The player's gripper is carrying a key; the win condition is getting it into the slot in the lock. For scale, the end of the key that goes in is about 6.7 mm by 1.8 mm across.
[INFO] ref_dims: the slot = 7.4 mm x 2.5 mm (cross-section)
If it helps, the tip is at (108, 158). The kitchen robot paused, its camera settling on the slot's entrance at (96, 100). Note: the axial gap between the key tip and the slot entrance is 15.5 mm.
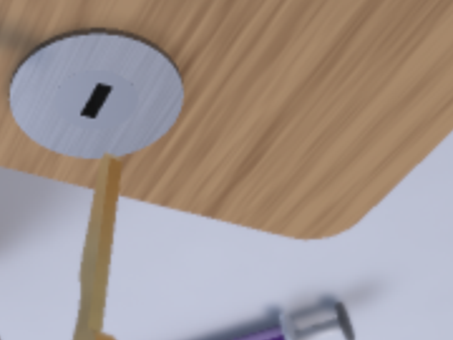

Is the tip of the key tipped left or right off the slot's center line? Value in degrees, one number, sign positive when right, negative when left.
+7

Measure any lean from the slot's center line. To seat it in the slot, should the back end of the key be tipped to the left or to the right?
right

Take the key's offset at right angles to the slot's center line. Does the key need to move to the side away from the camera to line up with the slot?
Yes

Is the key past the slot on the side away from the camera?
No

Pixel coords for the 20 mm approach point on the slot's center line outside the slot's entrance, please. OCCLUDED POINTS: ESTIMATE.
(98, 204)

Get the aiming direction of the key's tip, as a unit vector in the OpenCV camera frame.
[0.12, -0.80, 0.59]

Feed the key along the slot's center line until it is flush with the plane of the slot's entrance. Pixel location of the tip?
(106, 79)

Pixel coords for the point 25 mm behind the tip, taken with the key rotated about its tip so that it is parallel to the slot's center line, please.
(113, 310)
